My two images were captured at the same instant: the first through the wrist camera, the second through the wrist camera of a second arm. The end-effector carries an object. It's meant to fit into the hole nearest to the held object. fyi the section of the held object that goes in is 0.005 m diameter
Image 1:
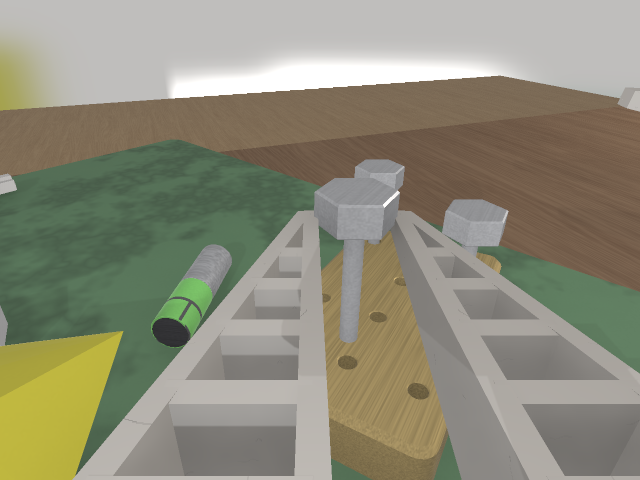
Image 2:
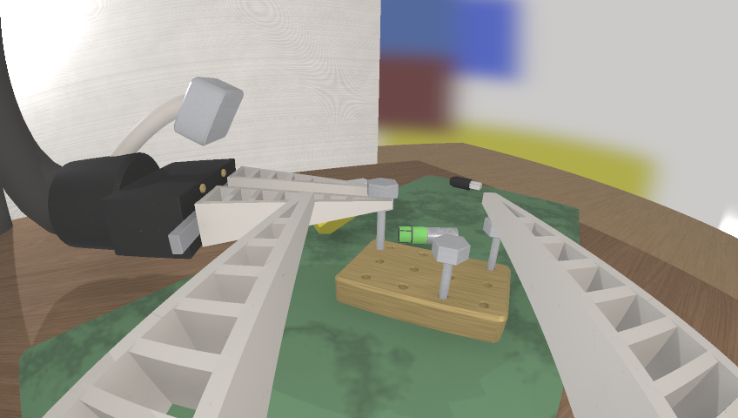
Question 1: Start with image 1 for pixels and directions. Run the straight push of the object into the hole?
Yes. It's lined up and straight, so guide it straight in.
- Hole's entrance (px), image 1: (347, 361)
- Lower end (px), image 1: (348, 336)
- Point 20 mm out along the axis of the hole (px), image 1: (350, 305)
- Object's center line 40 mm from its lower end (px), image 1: (356, 203)
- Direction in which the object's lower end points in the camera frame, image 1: [0.00, 0.88, 0.47]
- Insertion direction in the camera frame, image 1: [0.00, 0.88, 0.47]
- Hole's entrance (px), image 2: (379, 260)
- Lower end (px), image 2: (380, 248)
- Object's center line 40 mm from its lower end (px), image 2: (382, 187)
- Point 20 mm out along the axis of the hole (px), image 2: (380, 232)
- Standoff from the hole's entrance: 9.3 mm
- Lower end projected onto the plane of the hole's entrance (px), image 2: (379, 260)
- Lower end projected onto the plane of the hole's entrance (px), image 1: (346, 361)
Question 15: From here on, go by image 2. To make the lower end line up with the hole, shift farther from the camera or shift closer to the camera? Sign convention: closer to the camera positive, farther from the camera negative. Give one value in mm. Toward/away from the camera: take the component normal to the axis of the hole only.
0.2
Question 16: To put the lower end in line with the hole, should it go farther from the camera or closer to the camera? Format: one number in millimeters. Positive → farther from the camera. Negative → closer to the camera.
-0.2
